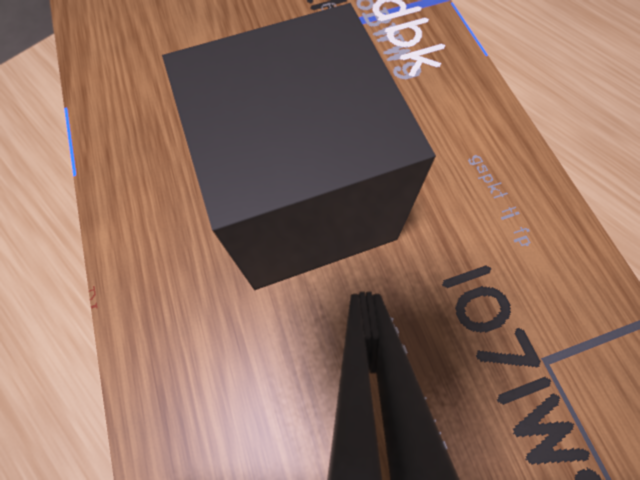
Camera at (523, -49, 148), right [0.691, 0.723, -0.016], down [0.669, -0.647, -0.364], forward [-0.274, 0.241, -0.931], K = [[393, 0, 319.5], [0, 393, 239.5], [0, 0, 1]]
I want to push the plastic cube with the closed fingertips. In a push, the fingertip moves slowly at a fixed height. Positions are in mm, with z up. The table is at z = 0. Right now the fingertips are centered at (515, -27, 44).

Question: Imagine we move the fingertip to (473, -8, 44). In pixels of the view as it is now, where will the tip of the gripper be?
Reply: (309, 167)

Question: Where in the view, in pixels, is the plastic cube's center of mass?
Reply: (297, 161)

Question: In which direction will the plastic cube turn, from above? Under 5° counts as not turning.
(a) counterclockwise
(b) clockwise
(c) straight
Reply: c

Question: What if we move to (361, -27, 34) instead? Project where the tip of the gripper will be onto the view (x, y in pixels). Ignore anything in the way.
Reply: (82, 35)

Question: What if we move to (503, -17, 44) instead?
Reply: (359, 253)

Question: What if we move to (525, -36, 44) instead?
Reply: (367, 361)

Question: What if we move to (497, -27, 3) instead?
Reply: (320, 296)

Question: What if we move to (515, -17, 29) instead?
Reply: (383, 295)
